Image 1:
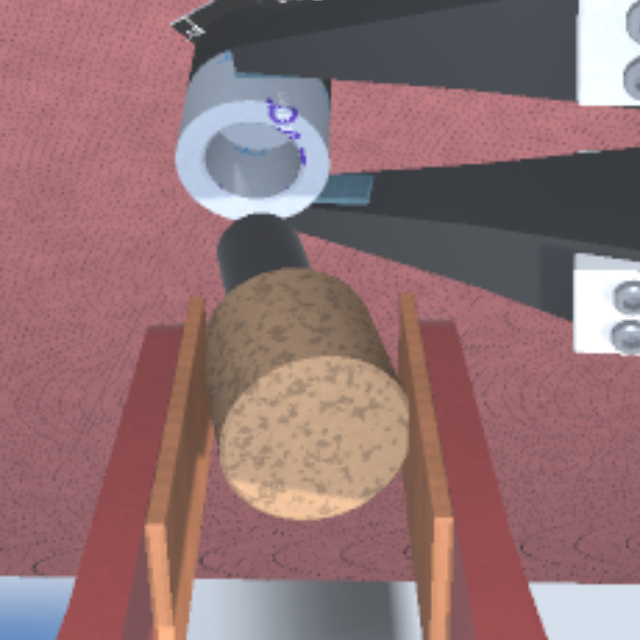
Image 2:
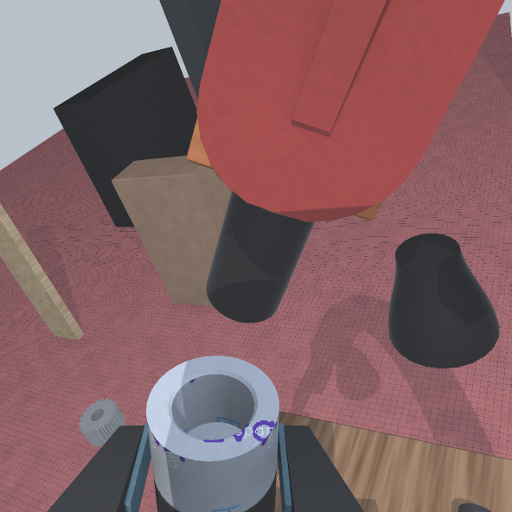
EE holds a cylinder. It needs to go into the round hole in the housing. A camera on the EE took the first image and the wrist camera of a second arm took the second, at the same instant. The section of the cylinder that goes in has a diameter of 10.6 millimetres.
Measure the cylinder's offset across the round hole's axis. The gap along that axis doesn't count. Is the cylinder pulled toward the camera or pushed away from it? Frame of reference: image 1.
pulled
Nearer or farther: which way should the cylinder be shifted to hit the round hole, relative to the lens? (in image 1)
Farther
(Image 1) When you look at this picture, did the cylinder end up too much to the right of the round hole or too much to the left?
right
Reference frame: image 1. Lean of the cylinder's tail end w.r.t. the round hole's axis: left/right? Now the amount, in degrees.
10° right
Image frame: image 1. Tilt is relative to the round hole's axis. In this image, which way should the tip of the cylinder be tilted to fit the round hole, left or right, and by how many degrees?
Right, 10 degrees
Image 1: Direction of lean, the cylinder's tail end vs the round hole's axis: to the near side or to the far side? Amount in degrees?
16° to the near side
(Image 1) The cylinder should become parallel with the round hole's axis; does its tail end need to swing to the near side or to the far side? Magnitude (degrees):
16° to the far side
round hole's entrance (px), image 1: (252, 164)
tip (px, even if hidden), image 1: (257, 246)
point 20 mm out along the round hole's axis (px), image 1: (243, 257)
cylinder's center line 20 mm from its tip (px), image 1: (282, 326)
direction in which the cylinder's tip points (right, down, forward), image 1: [-0.22, -0.45, 0.87]
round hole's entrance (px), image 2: (213, 402)
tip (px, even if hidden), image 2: (241, 297)
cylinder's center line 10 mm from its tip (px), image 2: (258, 248)
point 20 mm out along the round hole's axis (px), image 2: (209, 305)
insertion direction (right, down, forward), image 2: [0.00, 0.90, 0.44]
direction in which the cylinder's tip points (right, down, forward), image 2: [-0.23, 0.75, 0.62]
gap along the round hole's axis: 23.5 mm
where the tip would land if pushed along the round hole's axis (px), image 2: (241, 416)
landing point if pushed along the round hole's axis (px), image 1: (267, 135)
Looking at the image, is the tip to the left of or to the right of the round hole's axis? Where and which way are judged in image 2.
right
